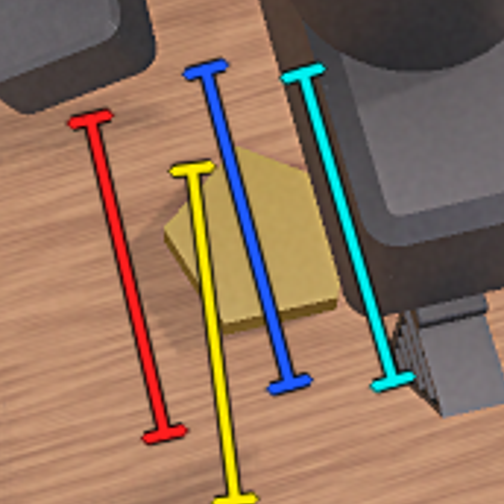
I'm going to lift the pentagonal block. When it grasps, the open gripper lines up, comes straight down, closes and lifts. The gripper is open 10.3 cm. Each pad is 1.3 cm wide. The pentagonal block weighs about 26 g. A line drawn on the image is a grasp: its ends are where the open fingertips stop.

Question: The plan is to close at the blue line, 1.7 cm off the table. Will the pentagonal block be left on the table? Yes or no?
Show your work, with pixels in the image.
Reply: Open fingertips: [205, 69] and [289, 384]
Way in: clear.
Between the pads: nothing. They close 0.3 cm short of it.
Answer: Yes
